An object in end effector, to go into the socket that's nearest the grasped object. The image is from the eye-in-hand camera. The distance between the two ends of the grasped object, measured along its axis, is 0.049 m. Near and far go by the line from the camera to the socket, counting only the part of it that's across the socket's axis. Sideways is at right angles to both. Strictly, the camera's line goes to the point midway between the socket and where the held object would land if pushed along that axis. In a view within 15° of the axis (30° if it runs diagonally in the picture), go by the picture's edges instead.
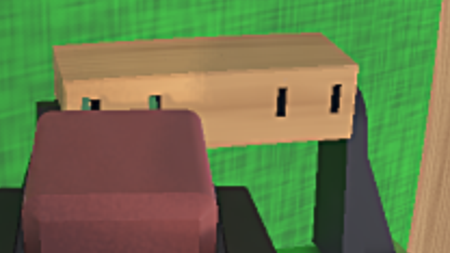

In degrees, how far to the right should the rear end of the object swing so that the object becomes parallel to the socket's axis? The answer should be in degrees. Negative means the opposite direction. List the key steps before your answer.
Tip at (119, 110)
30 mm back along its center line: (119, 189)
If it were straight, that would be at (148, 179)
The difference has a component of 30.3 px to the left
At about 6.04 px/mm, that's 30.3 / 6.04 = 5.0 mm
Its rear end leans asin(5.0 / 30) = 10° that way, so its tip points to the right
Answer: 10
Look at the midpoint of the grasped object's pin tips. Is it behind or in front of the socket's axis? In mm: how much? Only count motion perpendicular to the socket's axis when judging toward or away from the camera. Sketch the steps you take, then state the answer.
Tip at (119, 110), socket at (125, 112)
Gap along the axis ≈ 10.9 mm
Pushed straight in, it lands at (110, 90)
Its miss has a component of 26.0 px toward the viewer
Scale that way ≈ 4.4 px/mm
Offset = 26.0 / 4.4 = 5.9 mm
Answer: in front, 5.9 mm
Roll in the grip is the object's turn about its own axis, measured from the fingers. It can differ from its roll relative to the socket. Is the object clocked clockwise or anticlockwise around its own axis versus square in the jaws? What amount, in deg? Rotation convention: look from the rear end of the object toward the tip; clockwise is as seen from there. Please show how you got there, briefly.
Across its tip, its midline runs from (82, 111) to (155, 110)
Square in the fingers, that would run from (82, 110) to (155, 110)
So it's rolled about 0°
Answer: 0 deg
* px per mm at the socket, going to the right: 4.8
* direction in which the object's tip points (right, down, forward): [-0.01, -0.55, 0.84]
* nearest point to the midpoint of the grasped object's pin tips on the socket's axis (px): (135, 133)
